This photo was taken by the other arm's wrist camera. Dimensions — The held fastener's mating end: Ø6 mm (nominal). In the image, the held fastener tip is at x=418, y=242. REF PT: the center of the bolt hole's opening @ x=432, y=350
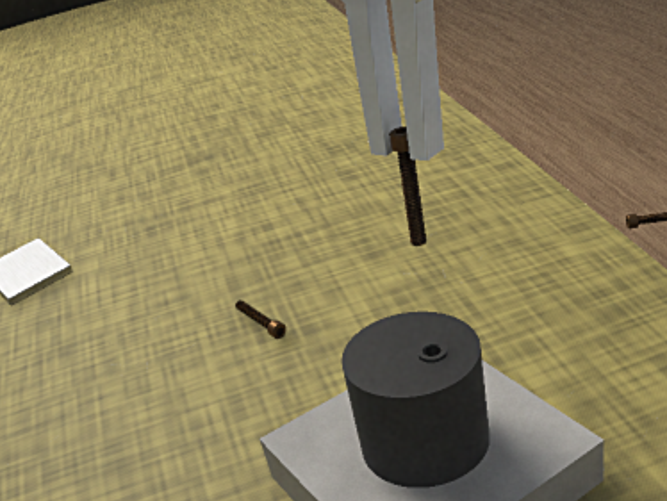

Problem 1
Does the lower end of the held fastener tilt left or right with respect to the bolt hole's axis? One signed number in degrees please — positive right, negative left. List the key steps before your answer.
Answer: Lower end at x=418, y=242
30 mm back along its center line: x=407, y=165
If it were straight, that would be at x=409, y=165
The difference has a component of 2.1 px left
At about 2.97 px/mm, that's 2.1 / 2.97 = 0.7 mm
Its upper end leans asin(0.7 / 30) = 1° that way, so its lower end points right
=> +1
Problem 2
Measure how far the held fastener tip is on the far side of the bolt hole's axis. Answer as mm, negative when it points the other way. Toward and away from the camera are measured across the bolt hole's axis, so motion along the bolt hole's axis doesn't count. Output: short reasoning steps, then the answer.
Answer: Lower end at x=418, y=242, bolt hole at x=432, y=350
Gap along the axis ≈ 44.8 mm
Pushed straight in, it lands at x=432, y=344
Its miss has a component of 5.5 px to the far side
Scale that way ≈ 1.57 px/mm
Offset = 5.5 / 1.57 = 3.5 mm
=> +3.5
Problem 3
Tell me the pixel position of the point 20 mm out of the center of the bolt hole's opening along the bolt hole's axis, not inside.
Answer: x=426, y=306
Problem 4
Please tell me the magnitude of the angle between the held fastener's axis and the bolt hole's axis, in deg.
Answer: 2
